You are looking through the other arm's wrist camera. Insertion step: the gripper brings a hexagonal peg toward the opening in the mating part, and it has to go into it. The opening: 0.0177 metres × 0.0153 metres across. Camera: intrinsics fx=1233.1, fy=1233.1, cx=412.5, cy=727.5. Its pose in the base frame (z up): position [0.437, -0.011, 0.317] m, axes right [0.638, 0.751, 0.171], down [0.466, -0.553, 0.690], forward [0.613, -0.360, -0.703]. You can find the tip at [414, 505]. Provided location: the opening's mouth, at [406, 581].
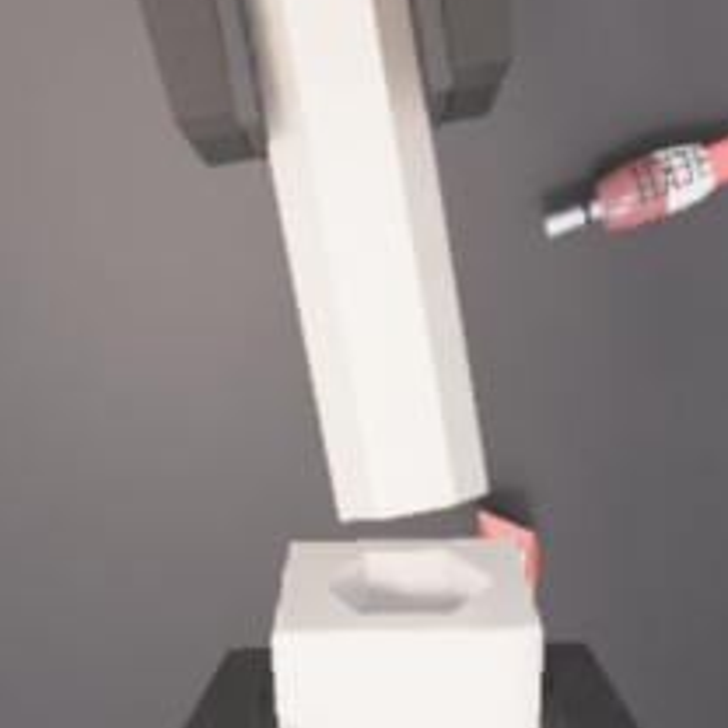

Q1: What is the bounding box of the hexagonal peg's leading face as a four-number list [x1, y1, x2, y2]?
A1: [345, 492, 483, 518]
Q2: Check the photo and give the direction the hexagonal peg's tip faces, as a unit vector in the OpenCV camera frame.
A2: [0.18, 0.95, 0.26]
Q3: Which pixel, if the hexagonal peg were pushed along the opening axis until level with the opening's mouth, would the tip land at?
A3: [415, 598]
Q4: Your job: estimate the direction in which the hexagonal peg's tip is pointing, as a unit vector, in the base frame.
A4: [0.71, -0.49, 0.50]
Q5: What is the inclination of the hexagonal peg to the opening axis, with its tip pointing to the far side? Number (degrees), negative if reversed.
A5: -15
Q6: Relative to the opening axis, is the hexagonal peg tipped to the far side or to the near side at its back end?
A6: far side
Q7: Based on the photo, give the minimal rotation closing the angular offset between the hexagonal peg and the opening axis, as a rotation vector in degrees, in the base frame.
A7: [12, 11, -7]
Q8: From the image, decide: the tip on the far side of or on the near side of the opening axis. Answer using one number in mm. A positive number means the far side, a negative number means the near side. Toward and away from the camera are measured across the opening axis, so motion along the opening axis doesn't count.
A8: -4.4
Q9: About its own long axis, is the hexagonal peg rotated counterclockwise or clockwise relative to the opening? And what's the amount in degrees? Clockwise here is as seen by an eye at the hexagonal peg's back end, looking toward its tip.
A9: 3 deg counterclockwise
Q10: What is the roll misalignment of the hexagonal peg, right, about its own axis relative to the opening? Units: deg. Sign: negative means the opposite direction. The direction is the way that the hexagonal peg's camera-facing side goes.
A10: 3
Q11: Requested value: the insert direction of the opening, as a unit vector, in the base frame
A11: [0.72, -0.65, 0.24]
